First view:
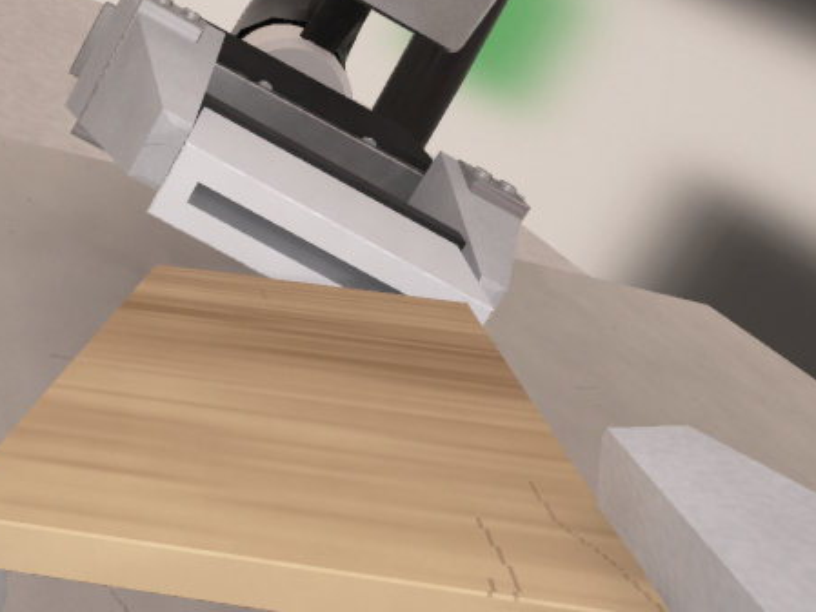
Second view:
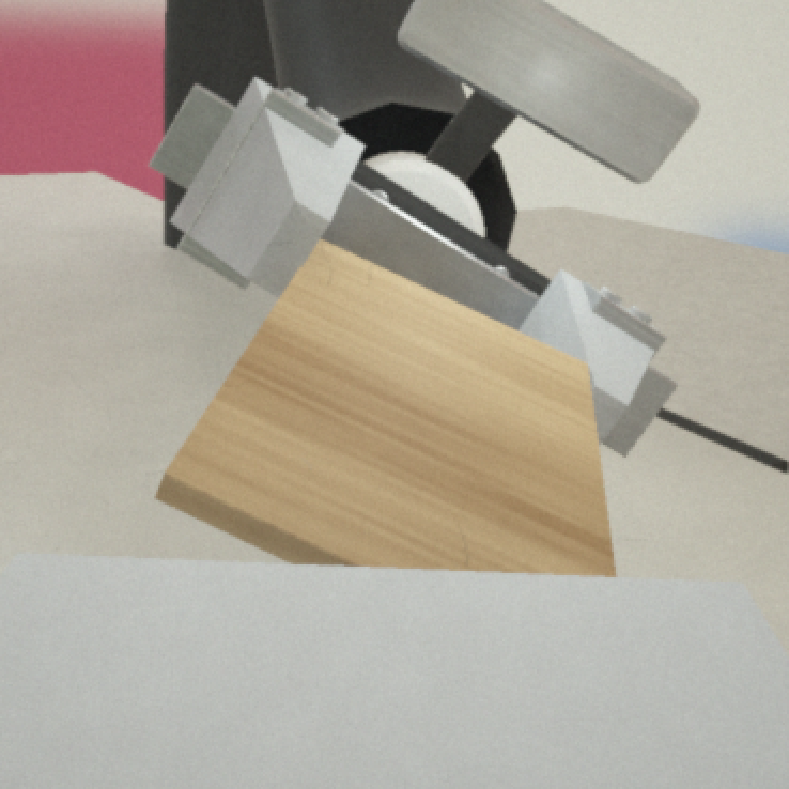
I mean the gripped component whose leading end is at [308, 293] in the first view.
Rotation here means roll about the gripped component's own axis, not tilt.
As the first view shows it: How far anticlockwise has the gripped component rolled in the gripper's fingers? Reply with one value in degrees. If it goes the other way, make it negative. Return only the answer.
-8.4

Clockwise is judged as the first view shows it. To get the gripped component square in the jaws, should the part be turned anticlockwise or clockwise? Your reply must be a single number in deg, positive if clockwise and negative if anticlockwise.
-8.4

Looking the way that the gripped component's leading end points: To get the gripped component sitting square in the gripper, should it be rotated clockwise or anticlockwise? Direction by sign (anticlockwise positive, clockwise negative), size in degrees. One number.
8.4
